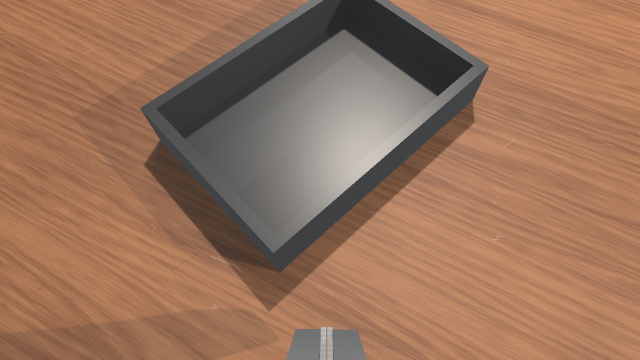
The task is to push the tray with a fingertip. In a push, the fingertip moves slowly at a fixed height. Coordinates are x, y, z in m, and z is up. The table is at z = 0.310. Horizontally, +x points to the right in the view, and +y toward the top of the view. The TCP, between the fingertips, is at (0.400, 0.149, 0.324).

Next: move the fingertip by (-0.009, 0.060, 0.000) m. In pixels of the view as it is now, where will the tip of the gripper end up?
(298, 153)

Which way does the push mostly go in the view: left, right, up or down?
up

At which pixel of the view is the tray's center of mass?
(319, 109)

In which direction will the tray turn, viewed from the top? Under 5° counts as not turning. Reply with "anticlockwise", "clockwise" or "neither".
clockwise

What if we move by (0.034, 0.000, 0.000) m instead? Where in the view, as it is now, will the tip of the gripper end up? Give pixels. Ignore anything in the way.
(450, 340)

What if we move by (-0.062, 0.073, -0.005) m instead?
(156, 132)
